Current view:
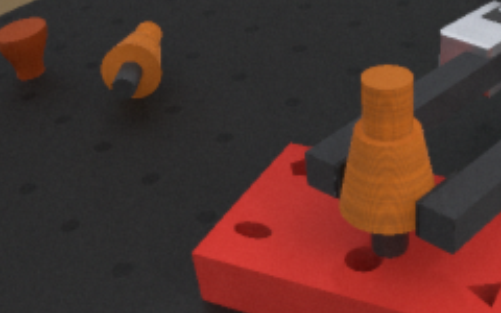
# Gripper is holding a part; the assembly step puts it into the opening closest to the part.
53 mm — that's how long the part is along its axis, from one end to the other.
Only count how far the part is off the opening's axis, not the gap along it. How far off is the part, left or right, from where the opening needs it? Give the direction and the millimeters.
7.3 mm right
